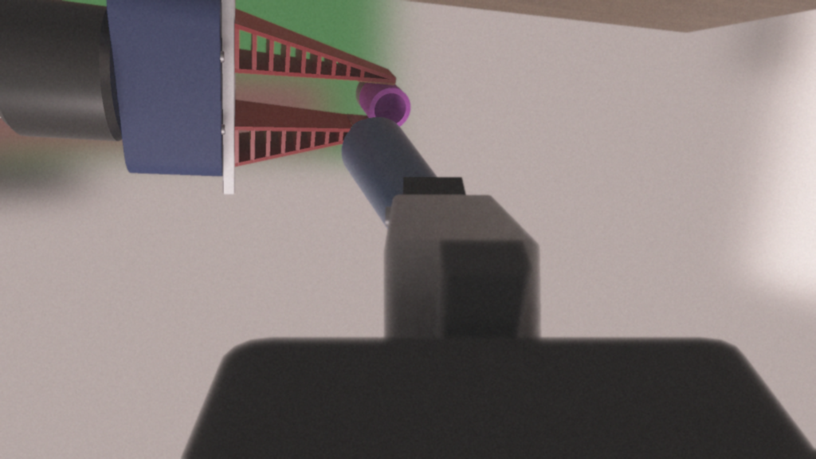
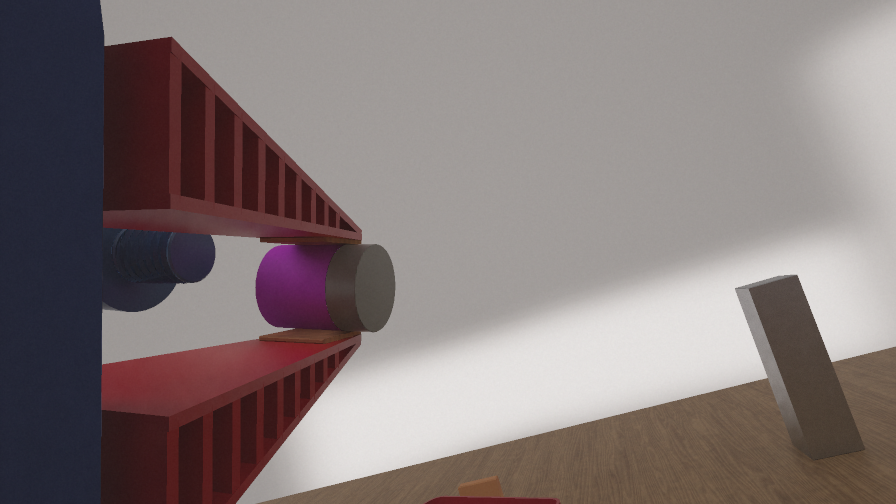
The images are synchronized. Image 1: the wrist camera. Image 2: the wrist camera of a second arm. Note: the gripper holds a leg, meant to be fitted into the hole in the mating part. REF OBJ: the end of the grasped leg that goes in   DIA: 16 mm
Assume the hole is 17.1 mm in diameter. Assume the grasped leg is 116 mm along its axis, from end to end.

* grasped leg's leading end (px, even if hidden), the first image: (363, 134)
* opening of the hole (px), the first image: (390, 109)
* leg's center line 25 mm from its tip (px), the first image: (378, 154)
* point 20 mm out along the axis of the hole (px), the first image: (402, 123)
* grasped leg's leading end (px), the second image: (194, 252)
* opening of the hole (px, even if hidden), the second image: (282, 286)
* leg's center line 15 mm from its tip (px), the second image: (149, 253)
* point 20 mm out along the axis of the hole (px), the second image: (224, 284)
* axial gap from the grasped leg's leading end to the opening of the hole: 14.2 mm
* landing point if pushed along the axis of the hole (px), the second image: (239, 252)
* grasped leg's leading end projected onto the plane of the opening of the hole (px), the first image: (356, 124)
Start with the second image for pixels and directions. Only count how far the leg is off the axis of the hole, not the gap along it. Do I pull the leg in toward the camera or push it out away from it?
Push it out away from the camera, 16.9 mm.
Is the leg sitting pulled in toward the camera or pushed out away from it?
Pulled in toward the camera, 16.9 mm.
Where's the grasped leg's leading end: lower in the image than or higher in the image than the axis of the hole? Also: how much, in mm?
8.6 mm higher
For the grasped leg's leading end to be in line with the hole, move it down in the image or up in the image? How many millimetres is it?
8.6 mm down
